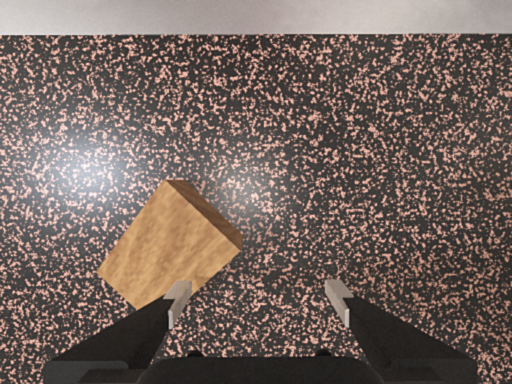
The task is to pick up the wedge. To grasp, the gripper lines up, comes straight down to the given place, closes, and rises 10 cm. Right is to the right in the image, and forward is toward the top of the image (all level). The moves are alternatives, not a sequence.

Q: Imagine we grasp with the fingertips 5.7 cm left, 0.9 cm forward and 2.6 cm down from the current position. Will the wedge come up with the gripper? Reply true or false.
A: false

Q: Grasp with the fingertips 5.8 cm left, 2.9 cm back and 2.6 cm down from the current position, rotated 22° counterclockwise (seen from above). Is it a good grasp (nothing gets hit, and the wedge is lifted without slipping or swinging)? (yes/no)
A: no

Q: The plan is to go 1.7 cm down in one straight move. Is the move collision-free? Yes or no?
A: No
